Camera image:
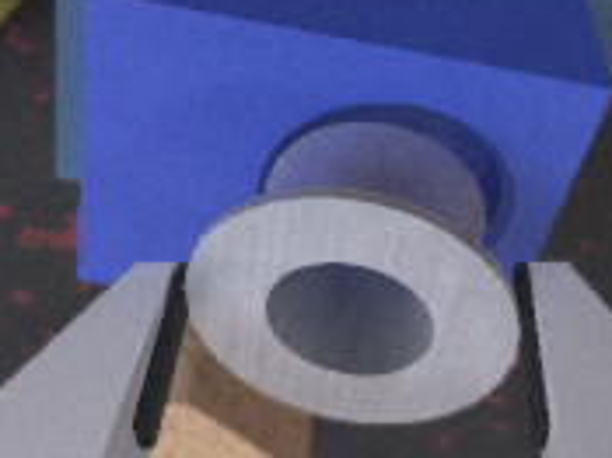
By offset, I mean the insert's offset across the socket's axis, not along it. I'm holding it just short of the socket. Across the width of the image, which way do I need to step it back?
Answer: To the right.
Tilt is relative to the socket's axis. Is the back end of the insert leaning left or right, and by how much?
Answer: Left, 7°
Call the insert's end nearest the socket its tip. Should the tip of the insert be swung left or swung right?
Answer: It should be swung left.
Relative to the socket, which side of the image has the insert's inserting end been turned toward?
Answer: Right
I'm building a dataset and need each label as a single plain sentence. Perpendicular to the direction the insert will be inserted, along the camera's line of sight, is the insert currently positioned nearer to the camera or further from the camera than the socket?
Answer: It is positioned nearer to the camera.
